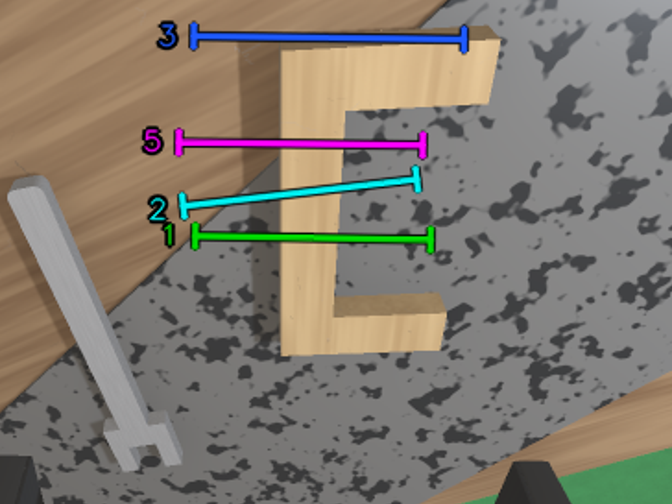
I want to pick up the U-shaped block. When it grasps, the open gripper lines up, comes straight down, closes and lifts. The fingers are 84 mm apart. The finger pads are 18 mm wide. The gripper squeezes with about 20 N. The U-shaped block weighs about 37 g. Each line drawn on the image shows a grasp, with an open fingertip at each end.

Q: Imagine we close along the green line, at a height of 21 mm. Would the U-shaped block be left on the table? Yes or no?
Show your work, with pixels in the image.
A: Open fingertips: (195, 236) and (430, 239)
Way in: clear.
Between the pads: nothing. They close 8 mm short of it.
Answer: Yes
